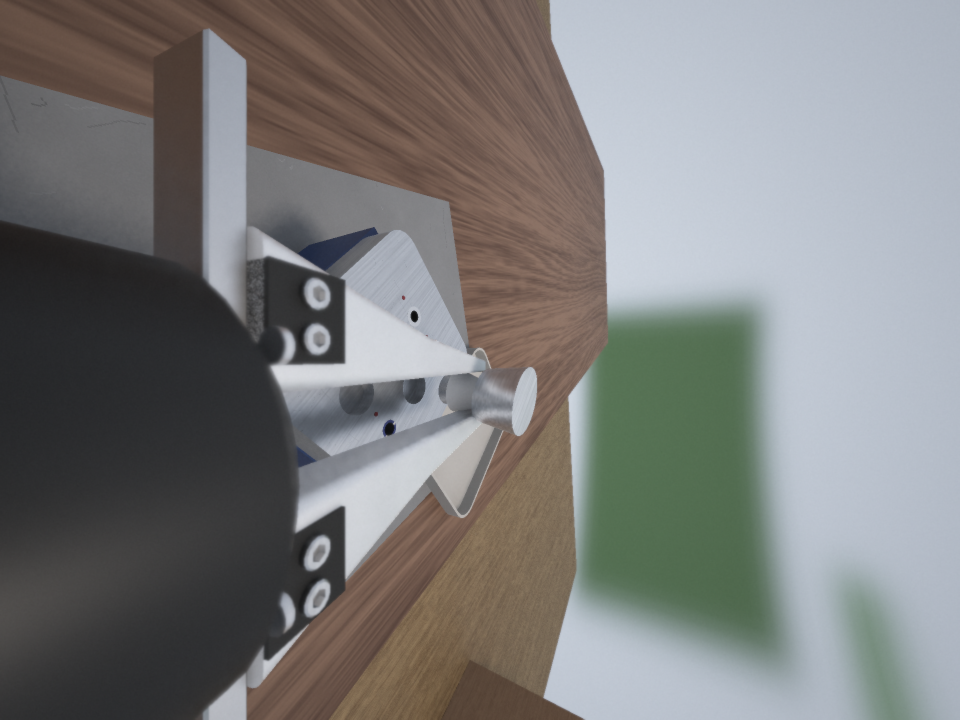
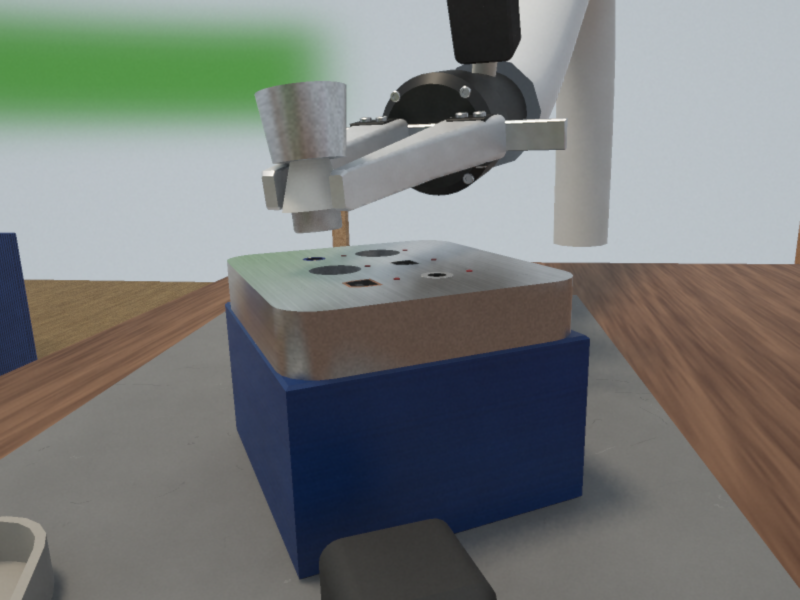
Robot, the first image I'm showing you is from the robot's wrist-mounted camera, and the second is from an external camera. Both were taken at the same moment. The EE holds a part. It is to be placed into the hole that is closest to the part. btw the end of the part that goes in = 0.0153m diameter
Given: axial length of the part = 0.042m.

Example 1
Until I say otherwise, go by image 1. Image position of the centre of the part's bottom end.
(447,388)

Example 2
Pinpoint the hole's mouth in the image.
(414,386)

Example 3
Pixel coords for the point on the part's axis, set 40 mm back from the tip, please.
(520,400)

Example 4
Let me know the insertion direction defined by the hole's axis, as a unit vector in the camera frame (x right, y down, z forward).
[-0.88, 0.00, 0.47]

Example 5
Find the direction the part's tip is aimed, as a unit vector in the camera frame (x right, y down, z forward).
[-0.88, -0.08, 0.47]

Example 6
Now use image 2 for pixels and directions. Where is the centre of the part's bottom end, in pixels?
(318,230)

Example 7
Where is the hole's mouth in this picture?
(335,269)

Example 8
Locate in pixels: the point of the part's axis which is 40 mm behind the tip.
(301,98)

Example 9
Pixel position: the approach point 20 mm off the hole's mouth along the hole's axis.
(332,209)

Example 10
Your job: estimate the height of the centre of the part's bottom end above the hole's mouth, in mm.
14.2 mm

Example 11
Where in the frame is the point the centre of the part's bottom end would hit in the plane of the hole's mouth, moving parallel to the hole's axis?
(320,274)

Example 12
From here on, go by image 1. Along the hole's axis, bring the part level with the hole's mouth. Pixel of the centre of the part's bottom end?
(424,387)

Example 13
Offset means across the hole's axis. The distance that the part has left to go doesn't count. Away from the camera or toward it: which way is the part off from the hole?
away

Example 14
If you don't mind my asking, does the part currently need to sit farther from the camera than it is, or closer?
closer

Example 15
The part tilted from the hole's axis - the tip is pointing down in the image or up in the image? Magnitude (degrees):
up, 5 degrees

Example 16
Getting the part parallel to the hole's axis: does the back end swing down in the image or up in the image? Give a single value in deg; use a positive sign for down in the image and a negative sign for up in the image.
-5
